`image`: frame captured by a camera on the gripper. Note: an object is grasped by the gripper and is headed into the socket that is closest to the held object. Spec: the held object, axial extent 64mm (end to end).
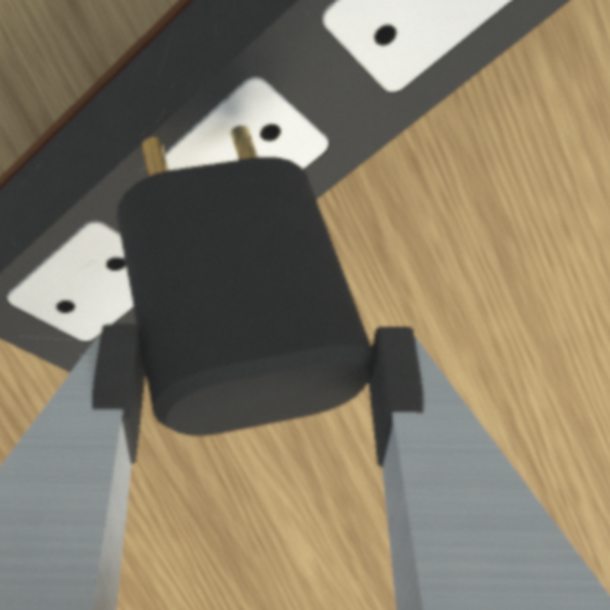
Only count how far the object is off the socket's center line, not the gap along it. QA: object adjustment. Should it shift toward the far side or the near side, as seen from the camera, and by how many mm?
Far side, 11.6 mm
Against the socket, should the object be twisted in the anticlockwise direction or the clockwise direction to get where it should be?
anticlockwise
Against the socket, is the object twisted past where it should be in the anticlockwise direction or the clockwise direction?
clockwise
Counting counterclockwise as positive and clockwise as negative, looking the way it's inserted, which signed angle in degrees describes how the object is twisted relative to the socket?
-41.7°
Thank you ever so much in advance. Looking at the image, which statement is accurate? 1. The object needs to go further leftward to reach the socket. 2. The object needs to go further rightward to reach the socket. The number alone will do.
2
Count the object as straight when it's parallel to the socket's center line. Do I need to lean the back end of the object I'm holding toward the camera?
Yes.
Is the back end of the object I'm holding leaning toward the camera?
No.
